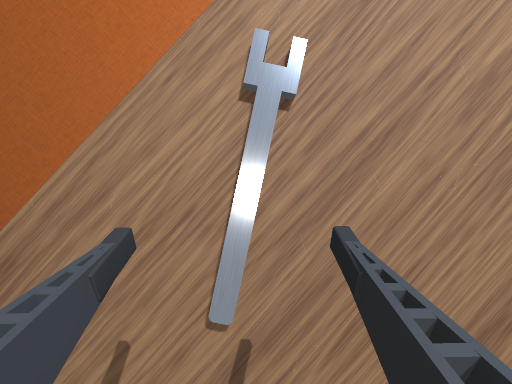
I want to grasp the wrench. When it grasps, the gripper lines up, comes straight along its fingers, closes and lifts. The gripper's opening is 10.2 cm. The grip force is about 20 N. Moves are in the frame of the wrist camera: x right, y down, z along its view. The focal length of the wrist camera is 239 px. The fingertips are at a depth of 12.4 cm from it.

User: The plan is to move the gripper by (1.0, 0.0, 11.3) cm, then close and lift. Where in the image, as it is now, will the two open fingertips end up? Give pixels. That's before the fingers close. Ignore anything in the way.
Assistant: (202, 216) and (305, 215)

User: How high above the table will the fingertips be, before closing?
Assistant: 0.7 cm

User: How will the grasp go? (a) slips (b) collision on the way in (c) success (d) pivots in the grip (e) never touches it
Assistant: d

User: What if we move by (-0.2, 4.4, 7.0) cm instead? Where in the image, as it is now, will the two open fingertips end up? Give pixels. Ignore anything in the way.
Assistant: (176, 275) and (302, 274)

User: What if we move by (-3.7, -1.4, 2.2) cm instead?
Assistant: (93, 208) and (260, 207)

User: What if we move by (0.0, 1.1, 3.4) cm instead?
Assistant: (160, 245) and (314, 244)

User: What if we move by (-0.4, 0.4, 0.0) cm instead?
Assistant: (127, 245) and (323, 244)

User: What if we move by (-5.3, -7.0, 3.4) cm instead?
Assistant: (81, 123) and (235, 123)

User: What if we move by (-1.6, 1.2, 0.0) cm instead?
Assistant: (102, 261) and (299, 260)

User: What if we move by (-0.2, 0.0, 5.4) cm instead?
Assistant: (168, 224) and (305, 223)

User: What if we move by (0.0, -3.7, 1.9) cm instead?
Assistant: (151, 170) and (321, 170)
